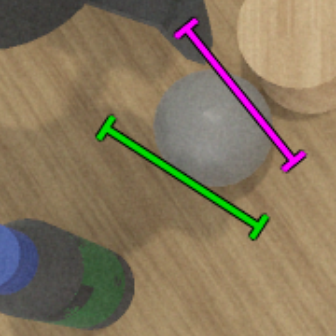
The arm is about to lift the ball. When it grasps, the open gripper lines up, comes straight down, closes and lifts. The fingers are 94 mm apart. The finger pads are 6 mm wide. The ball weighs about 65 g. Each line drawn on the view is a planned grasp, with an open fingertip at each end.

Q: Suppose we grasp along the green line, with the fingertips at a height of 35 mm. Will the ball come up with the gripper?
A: No
